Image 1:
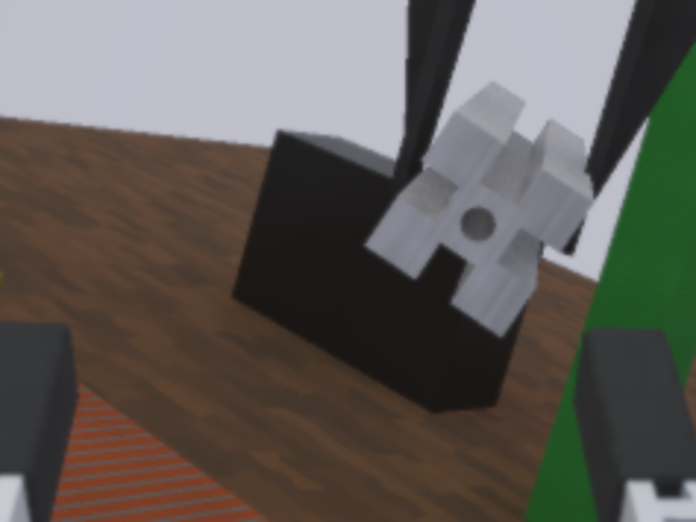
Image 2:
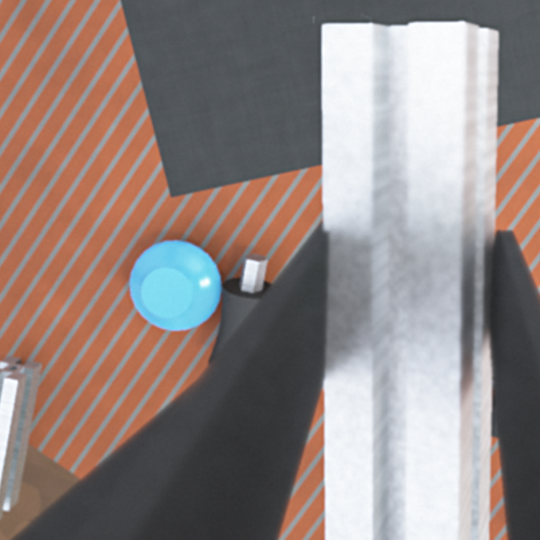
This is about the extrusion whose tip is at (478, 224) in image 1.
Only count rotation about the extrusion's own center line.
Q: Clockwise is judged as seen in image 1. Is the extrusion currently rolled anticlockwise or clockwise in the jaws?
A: Clockwise

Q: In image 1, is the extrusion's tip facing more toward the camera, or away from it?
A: Toward

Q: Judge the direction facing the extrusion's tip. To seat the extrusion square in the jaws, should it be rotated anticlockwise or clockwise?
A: Anticlockwise
